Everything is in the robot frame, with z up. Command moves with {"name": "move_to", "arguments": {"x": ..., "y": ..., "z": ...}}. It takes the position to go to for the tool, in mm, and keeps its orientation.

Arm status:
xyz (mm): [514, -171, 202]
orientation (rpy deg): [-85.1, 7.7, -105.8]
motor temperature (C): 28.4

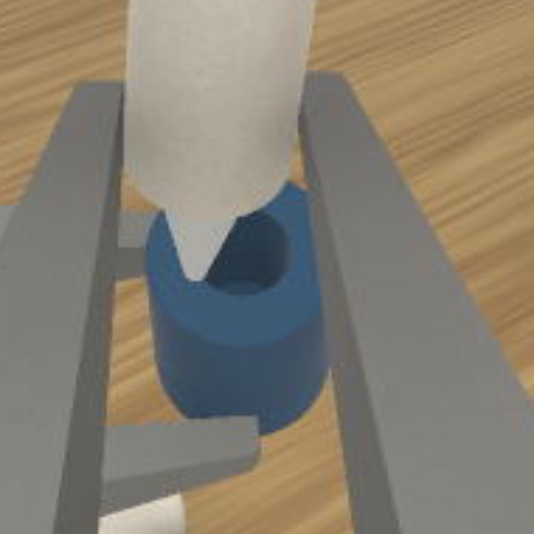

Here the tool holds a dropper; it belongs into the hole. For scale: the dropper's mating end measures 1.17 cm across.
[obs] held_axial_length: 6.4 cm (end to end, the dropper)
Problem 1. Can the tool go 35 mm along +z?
{"name": "move_to", "arguments": {"x": 514, "y": -171, "z": 237}}
